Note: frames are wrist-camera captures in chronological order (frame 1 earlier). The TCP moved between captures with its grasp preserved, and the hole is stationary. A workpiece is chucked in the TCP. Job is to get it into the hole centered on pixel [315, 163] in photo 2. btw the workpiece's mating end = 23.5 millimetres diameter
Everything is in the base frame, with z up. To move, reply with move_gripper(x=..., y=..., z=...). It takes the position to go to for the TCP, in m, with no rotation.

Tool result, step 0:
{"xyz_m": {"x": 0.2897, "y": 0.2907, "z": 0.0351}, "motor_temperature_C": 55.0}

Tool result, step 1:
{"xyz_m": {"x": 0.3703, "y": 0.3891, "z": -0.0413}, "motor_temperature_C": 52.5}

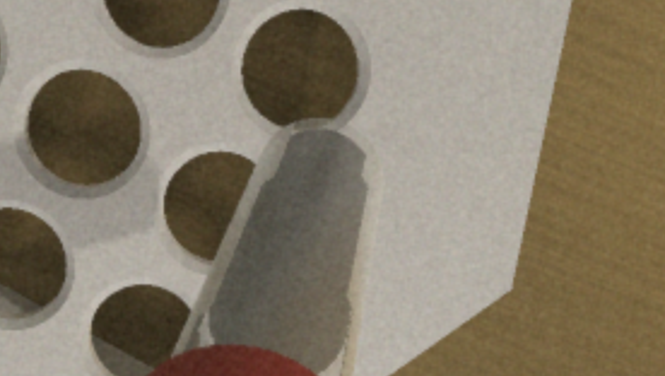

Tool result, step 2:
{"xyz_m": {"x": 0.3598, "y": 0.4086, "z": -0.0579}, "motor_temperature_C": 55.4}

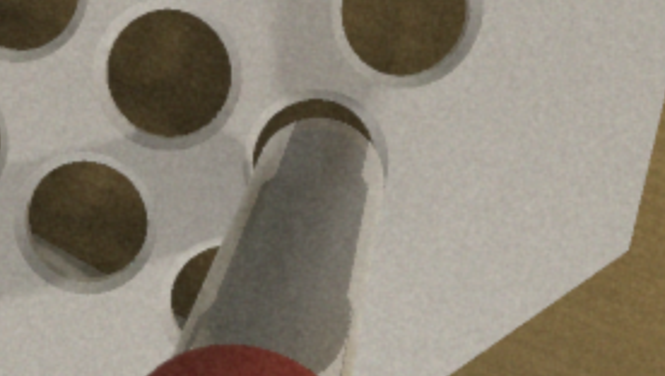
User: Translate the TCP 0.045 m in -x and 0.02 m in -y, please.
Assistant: move_gripper(x=0.3148, y=0.3886, z=-0.0579)
